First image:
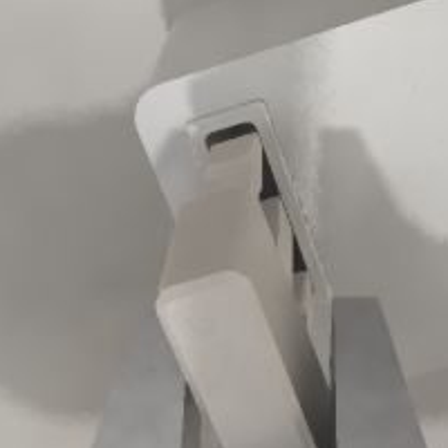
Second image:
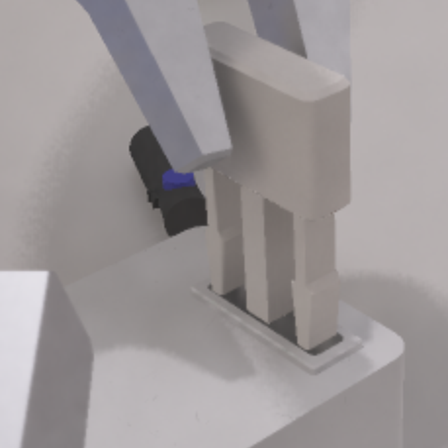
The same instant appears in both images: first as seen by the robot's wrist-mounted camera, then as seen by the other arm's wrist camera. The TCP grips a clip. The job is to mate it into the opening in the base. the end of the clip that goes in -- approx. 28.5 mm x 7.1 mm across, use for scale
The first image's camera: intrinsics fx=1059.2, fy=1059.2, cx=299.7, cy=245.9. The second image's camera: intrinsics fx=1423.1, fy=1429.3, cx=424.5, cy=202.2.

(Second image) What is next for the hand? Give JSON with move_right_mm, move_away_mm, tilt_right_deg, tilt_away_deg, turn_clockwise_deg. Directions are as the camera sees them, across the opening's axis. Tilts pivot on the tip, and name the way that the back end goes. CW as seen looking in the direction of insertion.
{"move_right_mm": 0.1, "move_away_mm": 0.1, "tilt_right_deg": 0, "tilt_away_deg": 0, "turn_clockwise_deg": 0}
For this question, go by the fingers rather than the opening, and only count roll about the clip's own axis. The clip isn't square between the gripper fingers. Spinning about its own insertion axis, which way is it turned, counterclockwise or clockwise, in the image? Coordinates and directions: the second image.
counterclockwise
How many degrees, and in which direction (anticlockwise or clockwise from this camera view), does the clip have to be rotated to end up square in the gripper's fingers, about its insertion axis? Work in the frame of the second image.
18°, clockwise
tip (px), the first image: [262, 218]
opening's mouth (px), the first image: [261, 217]
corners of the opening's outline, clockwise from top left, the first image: [202, 135], [253, 119], [316, 294], [268, 308]
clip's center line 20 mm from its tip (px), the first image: [258, 283]
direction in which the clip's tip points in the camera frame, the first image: [-0.01, -0.44, 0.90]
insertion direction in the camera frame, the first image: [0.00, -0.43, 0.90]
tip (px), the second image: [273, 310]
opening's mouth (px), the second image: [274, 311]
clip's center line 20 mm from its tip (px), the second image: [269, 212]
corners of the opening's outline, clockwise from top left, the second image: [204, 286], [237, 270], [347, 338], [314, 357]
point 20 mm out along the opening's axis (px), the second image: [271, 214]
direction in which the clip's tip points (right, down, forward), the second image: [-0.02, 0.86, 0.51]
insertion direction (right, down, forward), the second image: [-0.03, 0.86, 0.52]
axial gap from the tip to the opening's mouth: 0.3 mm
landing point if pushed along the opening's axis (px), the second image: [273, 312]
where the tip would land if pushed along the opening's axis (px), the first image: [262, 217]
